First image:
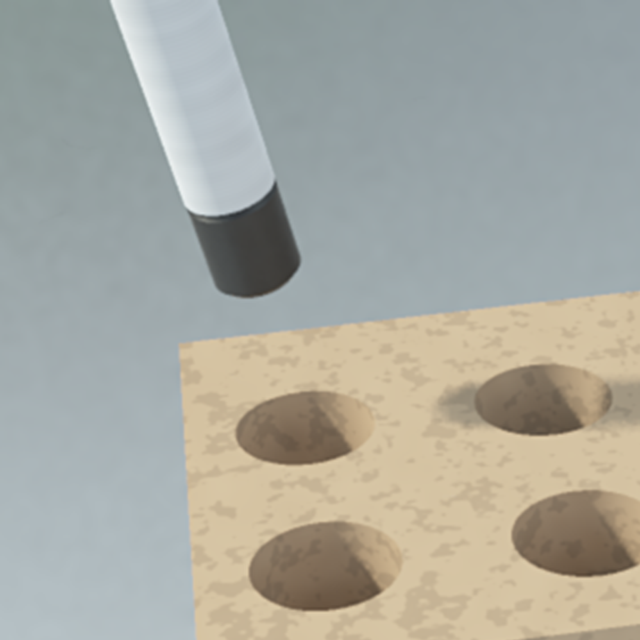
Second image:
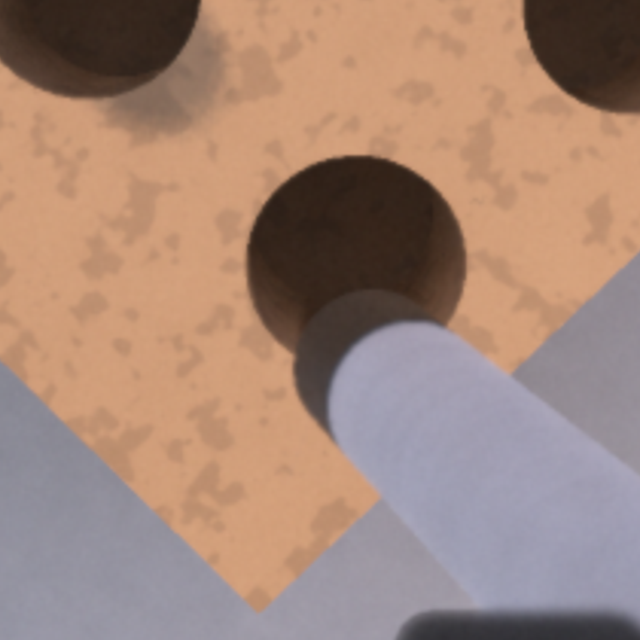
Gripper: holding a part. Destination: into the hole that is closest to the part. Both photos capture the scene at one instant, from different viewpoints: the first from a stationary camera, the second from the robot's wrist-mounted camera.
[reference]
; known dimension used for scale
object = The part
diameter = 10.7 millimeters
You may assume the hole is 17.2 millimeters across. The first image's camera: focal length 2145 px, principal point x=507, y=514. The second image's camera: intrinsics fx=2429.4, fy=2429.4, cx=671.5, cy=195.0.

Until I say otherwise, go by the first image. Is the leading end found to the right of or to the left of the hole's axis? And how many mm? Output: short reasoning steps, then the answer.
Leading end at x=259, y=276, hole at x=305, y=427
Gap along the axis ≈ 19.6 mm
Pushed straight in, it lands at x=276, y=417
Its miss has a component of 27.0 px to the left
Scale that way ≈ 8.18 px/mm
Offset = 27.0 / 8.18 = 3.3 mm
=> Left, 3.3 mm
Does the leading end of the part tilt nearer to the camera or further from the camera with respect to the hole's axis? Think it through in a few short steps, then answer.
If it were straight, the part would be seen about 63° from end-on
It's seen about 58° from end-on
Its tail end leans 63 - 58 = 5° nearer to the camera, so its leading end points further from the camera
=> Further
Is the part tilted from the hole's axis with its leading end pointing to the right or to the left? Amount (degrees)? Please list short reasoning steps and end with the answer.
Leading end at x=259, y=276
30 mm back along its center line: x=182, y=54
If it were straight, that would be at x=230, y=34
The difference has a component of 48.8 px to the left
At about 9.17 px/mm, that's 48.8 / 9.17 = 5.3 mm
Its tail end leans asin(5.3 / 30) = 10° that way, so its leading end points to the right
=> Right, 10 deg
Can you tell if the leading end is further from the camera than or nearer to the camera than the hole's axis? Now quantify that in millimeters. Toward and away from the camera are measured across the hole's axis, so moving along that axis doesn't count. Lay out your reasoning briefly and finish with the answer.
Leading end at x=259, y=276, hole at x=305, y=427
Gap along the axis ≈ 19.6 mm
Pushed straight in, it lands at x=276, y=417
Its miss has a component of 13.3 px further from the camera
Scale that way ≈ 4.24 px/mm
Offset = 13.3 / 4.24 = 3.1 mm
=> Further, 3.1 mm
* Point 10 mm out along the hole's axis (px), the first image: x=297, y=356
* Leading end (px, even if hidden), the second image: x=365, y=361
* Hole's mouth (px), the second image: x=356, y=264
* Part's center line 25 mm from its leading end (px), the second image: x=460, y=450
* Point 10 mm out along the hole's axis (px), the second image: x=361, y=280
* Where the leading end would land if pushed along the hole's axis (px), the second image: x=356, y=322
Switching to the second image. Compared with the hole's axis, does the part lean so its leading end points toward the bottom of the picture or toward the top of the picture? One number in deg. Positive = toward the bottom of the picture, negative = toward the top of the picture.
-4
